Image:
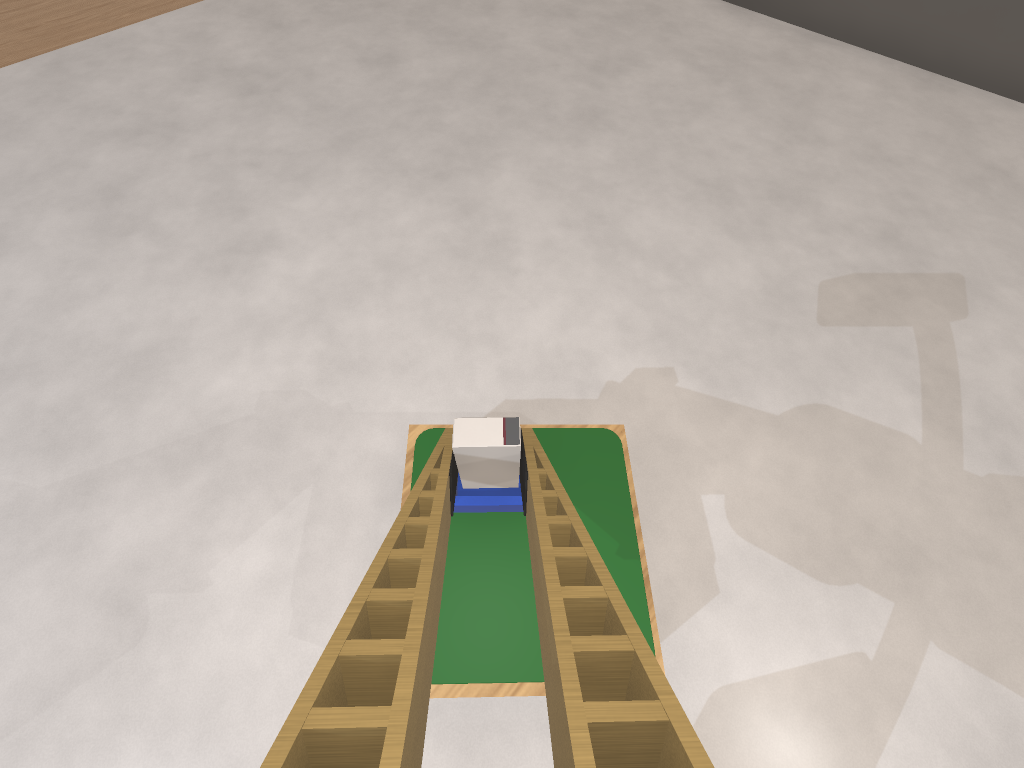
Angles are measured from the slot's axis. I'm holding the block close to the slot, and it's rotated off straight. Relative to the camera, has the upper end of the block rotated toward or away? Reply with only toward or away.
away

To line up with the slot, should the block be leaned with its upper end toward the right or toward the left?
Its upper end should be leaned toward the right.
